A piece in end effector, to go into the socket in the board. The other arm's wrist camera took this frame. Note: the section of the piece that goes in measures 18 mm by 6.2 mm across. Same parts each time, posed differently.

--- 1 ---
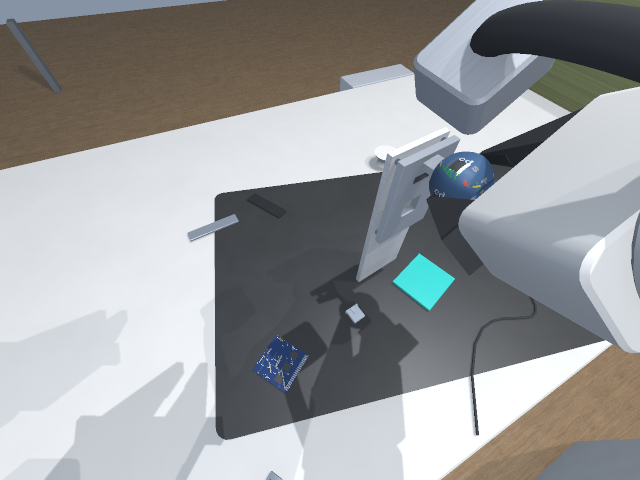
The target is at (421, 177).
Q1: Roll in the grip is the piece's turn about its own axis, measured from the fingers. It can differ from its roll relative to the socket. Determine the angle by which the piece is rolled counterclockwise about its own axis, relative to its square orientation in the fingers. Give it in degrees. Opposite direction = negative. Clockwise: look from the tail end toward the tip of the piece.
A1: -29
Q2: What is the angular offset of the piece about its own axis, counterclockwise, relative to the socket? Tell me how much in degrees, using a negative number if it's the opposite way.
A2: 1
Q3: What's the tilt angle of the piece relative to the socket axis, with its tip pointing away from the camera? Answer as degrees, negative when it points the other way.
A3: -3
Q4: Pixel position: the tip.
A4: (429, 161)

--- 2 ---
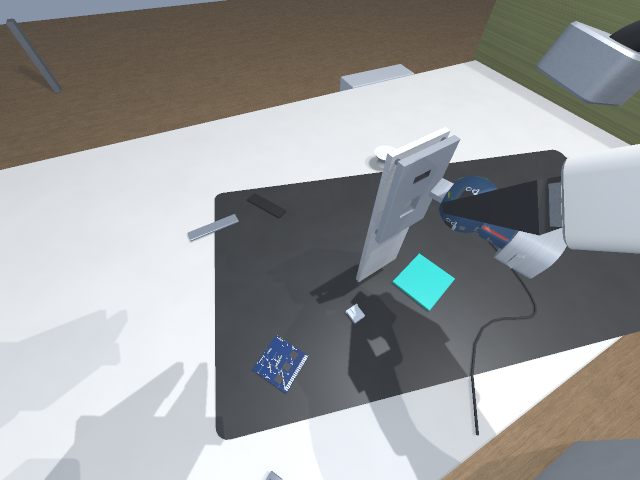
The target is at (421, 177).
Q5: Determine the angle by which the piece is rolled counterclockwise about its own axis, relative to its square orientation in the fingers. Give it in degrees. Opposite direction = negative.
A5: 26
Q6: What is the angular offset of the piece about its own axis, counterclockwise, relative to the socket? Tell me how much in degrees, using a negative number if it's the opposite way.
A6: 11
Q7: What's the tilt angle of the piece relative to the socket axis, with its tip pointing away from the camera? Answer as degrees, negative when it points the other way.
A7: -11
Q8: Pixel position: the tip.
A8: (435, 187)

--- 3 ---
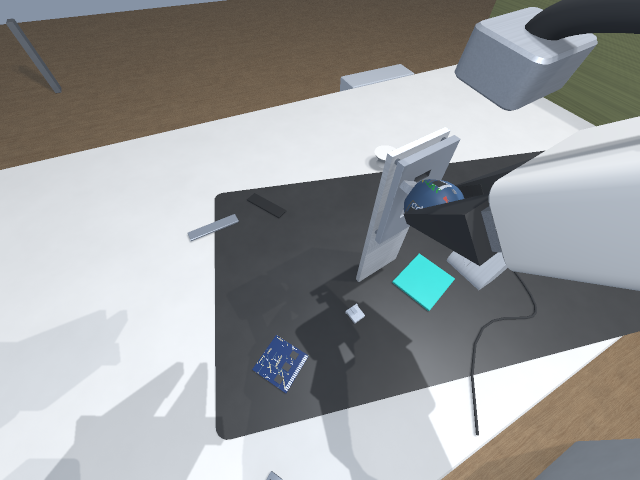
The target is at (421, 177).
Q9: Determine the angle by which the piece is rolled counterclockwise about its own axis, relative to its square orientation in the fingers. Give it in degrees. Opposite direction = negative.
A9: -28
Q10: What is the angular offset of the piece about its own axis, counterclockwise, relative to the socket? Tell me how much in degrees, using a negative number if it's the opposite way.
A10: -28
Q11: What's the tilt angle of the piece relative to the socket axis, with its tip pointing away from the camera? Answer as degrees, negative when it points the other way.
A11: 0
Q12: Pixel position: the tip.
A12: (406, 183)

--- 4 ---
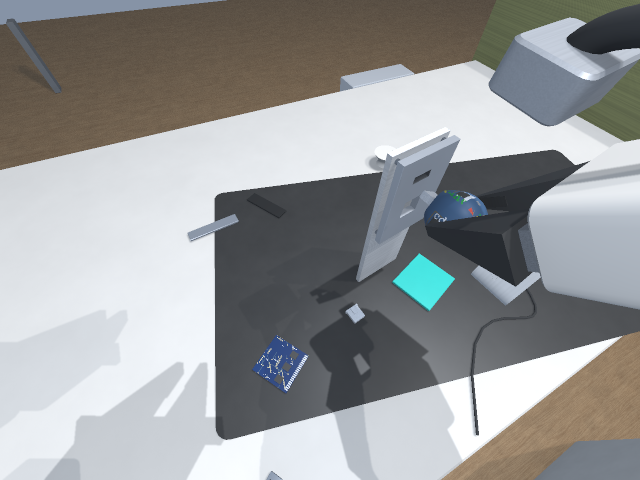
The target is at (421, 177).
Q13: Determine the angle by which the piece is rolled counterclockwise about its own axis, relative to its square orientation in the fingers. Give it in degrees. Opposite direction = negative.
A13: -31
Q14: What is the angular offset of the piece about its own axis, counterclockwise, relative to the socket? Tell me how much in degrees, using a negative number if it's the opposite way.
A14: -31
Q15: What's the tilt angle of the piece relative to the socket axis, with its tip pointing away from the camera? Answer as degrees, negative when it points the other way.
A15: 0
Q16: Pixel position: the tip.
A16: (426, 194)
